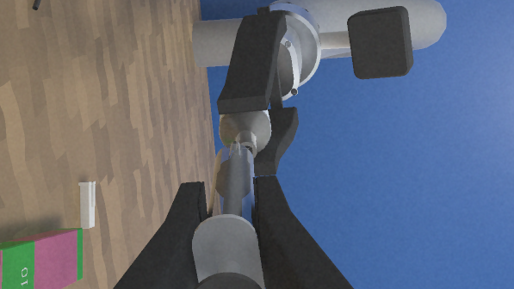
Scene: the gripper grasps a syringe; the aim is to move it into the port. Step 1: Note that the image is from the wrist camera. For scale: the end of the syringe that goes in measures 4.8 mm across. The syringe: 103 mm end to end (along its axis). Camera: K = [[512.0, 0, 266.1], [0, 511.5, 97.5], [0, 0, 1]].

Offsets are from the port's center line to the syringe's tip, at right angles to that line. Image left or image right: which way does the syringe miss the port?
Image left
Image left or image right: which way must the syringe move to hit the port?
Image right
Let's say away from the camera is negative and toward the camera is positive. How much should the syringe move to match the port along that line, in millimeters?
-5.8 mm
